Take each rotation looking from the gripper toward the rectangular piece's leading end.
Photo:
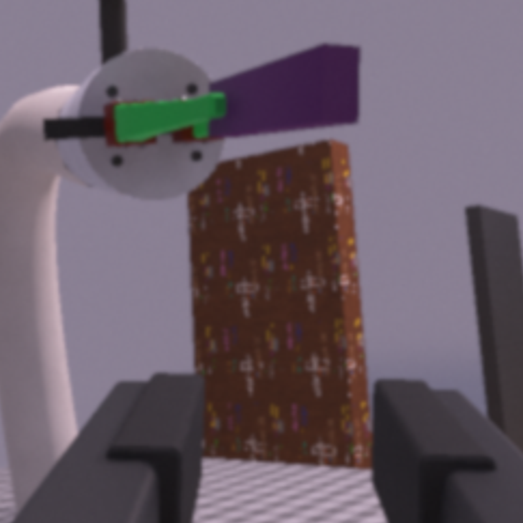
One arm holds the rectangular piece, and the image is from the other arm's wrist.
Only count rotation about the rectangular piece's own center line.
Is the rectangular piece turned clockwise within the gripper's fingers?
no

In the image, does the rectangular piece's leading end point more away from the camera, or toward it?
toward
